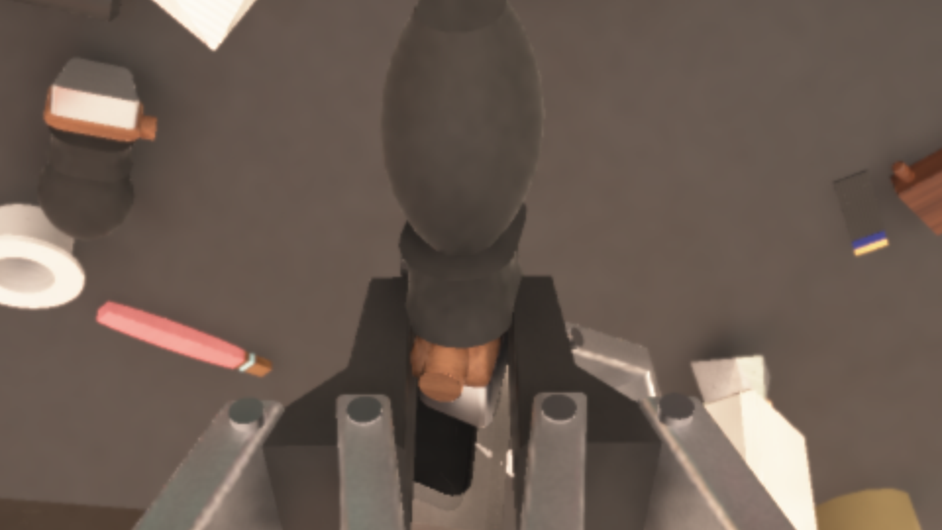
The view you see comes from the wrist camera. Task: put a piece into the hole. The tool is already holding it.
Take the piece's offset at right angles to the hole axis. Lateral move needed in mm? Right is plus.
-3.9 mm
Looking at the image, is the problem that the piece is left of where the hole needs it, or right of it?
It's right of it.
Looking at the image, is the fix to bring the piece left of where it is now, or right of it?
The fix is to bring it left.
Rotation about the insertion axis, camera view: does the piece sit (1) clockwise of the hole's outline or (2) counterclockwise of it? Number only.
1
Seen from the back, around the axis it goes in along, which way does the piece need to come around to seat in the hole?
Counterclockwise
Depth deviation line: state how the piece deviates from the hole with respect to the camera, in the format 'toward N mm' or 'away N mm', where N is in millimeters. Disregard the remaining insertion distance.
away 3.7 mm
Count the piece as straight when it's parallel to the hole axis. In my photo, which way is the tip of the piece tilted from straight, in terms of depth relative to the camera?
Toward the camera
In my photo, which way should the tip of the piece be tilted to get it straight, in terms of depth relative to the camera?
Away from the camera
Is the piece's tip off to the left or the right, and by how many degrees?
The right, 10°
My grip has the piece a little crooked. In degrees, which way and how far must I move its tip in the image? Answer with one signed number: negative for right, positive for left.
10°
